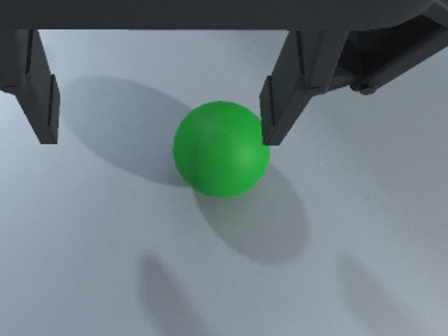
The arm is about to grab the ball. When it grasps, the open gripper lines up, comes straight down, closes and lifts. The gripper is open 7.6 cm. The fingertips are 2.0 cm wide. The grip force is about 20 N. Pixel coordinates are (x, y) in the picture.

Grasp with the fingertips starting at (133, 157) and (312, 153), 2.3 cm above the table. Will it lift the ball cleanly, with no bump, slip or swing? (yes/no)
yes
